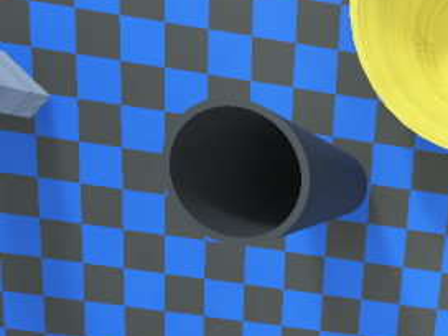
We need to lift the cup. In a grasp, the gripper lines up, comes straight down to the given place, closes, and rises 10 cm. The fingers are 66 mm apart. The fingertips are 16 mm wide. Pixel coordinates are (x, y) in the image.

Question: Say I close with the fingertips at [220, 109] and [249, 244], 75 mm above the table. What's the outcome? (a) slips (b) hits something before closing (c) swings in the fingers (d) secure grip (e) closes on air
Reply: d
